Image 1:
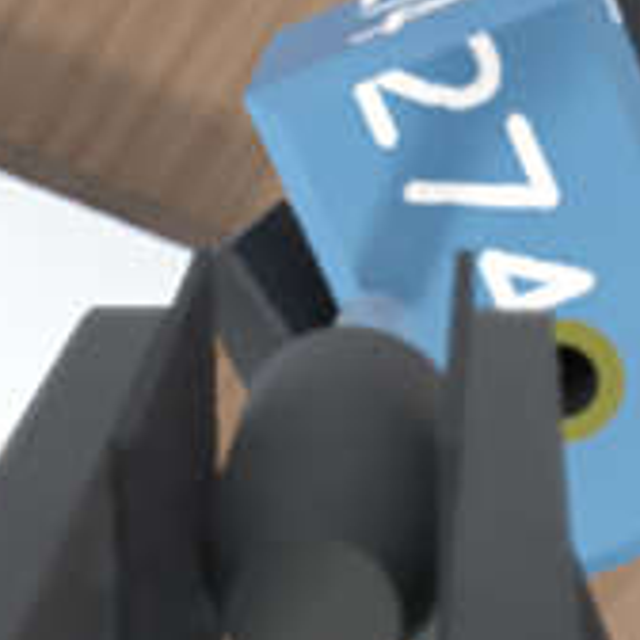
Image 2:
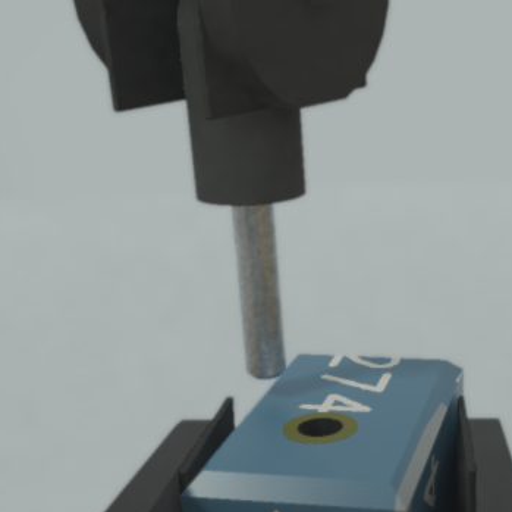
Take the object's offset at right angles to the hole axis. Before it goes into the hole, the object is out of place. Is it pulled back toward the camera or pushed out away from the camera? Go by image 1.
Pulled back

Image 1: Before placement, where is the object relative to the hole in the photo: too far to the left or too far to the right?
It's too far to the left.

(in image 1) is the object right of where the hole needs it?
no
